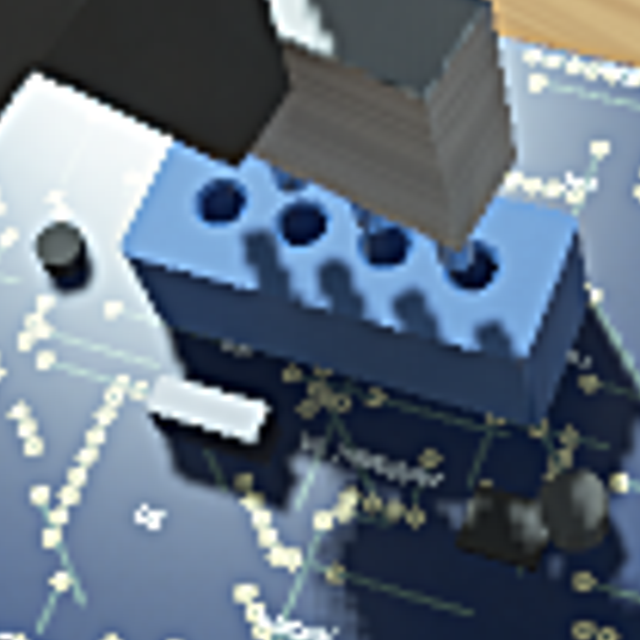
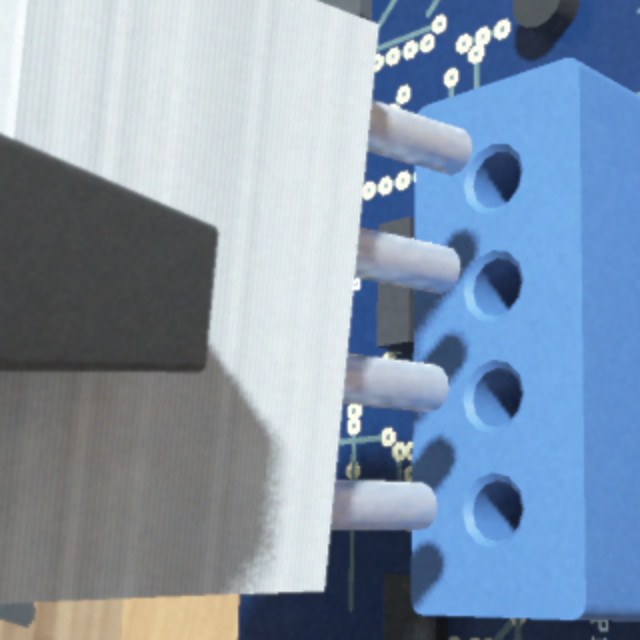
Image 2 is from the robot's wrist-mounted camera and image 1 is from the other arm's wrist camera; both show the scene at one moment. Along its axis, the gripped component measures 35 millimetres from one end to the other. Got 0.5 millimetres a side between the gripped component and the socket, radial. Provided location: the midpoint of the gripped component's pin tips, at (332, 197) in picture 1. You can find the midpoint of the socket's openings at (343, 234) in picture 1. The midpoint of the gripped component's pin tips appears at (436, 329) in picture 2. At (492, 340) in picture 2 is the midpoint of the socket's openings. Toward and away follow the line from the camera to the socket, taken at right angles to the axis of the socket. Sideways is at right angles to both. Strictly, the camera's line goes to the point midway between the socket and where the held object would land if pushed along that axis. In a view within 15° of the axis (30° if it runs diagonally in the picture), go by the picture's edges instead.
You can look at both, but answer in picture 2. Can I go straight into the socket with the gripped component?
No. Swing the gripped component's back end 4 deg up in the image, pivoting on its leading end. Twist it 9 deg counterclockwise, as seen from its back end. Then slide it straight in.
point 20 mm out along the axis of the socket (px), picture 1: (296, 106)
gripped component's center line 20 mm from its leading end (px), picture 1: (291, 73)
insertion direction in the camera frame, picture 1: [0.08, 0.47, 0.88]
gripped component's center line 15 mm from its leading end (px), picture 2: (268, 301)
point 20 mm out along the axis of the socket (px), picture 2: (291, 286)
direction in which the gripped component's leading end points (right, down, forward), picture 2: [0.75, 0.07, 0.66]
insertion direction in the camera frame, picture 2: [0.72, 0.13, 0.68]
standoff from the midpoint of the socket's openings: 6 mm
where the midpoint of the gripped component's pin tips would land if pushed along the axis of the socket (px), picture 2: (493, 344)
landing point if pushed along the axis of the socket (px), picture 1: (346, 234)

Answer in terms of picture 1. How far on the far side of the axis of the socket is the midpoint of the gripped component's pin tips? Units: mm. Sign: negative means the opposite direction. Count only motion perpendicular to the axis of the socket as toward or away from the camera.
0
